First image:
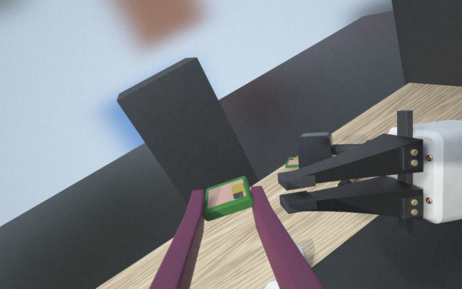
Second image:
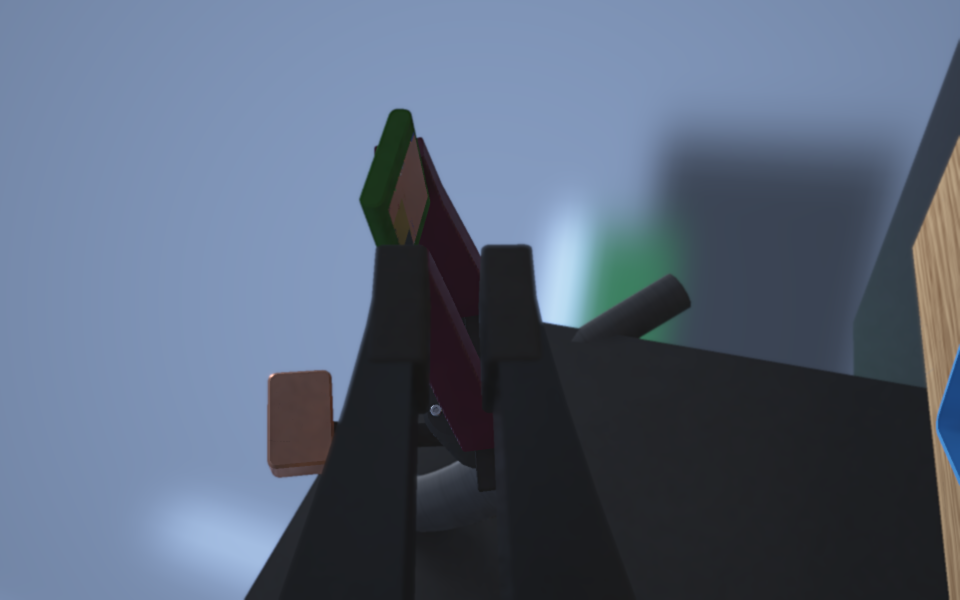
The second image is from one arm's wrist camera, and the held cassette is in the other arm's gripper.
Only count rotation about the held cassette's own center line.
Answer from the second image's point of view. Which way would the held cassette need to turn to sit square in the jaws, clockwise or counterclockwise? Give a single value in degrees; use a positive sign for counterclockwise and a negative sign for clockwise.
15.9
